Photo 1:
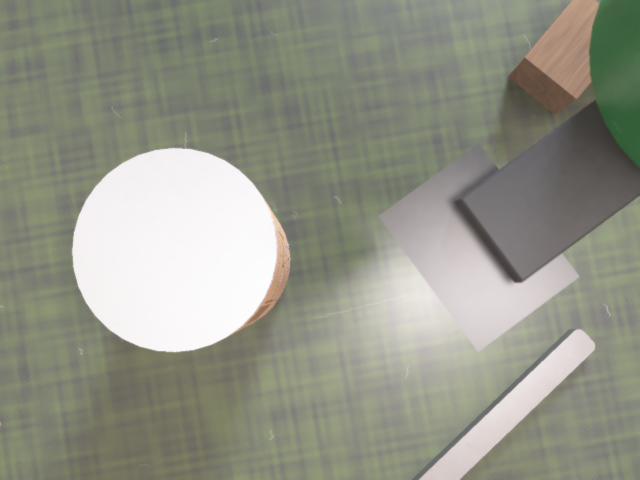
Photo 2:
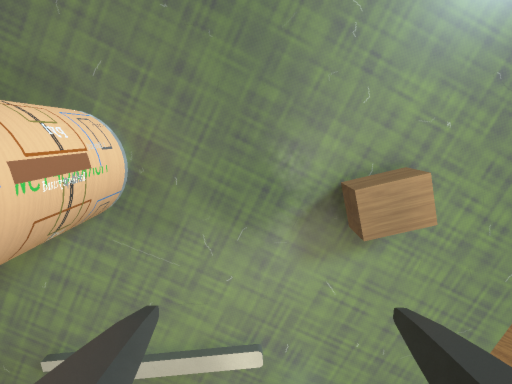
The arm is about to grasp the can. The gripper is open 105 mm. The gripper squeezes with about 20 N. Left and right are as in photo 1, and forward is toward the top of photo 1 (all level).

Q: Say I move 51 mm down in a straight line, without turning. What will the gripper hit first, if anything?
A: Nothing
